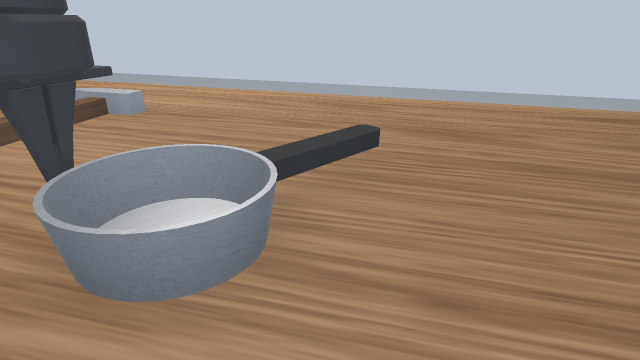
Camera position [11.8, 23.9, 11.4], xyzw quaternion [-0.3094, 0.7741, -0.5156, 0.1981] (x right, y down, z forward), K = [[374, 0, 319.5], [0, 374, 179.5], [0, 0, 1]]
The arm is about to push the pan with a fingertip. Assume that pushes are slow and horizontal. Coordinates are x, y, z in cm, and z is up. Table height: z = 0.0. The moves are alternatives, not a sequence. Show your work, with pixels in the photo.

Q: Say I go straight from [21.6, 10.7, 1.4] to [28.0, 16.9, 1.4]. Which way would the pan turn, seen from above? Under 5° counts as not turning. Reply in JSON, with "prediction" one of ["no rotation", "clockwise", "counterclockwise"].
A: Center of mass: [193, 210]
Path: [356, 236] to [178, 236]
Looking along the push, its line passes 2.7 cm left of the center of mass.
Pushing on the left turns it clockwise.
Answer: {"prediction": "clockwise"}

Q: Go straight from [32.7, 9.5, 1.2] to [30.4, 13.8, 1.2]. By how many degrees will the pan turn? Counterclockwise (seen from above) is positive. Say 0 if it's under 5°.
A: Center of mass: [193, 210]
Path: [242, 176] to [207, 205]
Looking along the push, its line passes 0.1 cm left of the center of mass.
That leaves almost no lever to turn it.
Answer: 0

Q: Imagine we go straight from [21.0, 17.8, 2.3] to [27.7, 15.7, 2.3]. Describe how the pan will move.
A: Center of mass: [193, 210]
Path: [247, 294] to [200, 214]
The line of the push goes through the center of mass.
That leaves almost no lever to turn it.
Answer: It slides along with almost no turn.

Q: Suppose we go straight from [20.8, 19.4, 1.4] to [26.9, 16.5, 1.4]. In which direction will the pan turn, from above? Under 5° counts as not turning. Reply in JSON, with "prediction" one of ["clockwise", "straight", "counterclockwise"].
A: Center of mass: [193, 210]
Path: [213, 343] to [197, 241]
The line of the push goes through the center of mass.
That leaves almost no lever to turn it.
Answer: {"prediction": "straight"}

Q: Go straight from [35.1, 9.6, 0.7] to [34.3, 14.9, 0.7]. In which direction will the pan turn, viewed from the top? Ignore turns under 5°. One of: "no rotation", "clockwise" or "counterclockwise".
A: Center of mass: [193, 210]
Path: [224, 172] to [161, 197]
Looking along the push, its line passes 4.4 cm right of the center of mass.
Pushing on the right turns it counterclockwise.
Answer: counterclockwise
